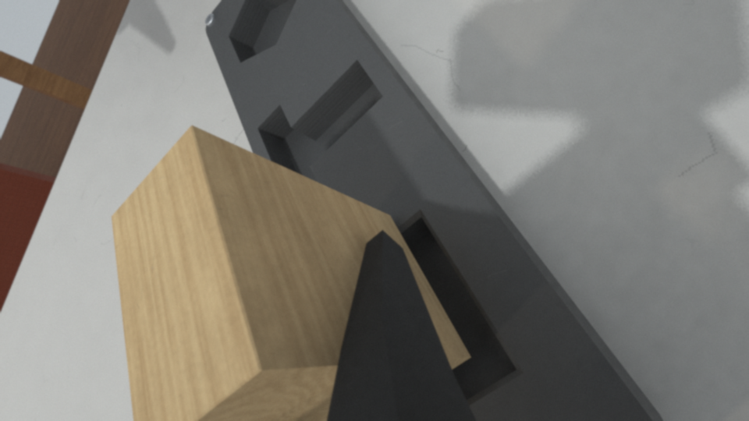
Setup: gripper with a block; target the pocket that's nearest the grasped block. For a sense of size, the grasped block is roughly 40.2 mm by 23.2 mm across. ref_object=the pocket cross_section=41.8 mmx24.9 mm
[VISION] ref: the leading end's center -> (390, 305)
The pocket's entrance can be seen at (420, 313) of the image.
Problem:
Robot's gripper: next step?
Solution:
Shift the block 1 mm down in the image and 8 mm toward the camera. Then push it straight in.
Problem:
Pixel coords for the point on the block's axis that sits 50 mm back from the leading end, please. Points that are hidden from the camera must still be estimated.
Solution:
(220, 282)
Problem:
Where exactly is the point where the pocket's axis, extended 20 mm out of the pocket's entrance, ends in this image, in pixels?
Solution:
(374, 308)
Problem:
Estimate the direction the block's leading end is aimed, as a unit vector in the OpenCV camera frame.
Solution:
[0.55, 0.26, 0.79]
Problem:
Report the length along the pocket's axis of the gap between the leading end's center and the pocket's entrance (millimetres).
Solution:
2 mm
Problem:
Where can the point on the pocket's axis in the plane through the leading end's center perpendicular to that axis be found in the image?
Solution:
(417, 313)
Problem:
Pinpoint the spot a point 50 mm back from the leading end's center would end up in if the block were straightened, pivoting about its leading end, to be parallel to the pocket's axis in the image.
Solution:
(220, 284)
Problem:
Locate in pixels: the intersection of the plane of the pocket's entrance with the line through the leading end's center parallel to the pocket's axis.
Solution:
(394, 305)
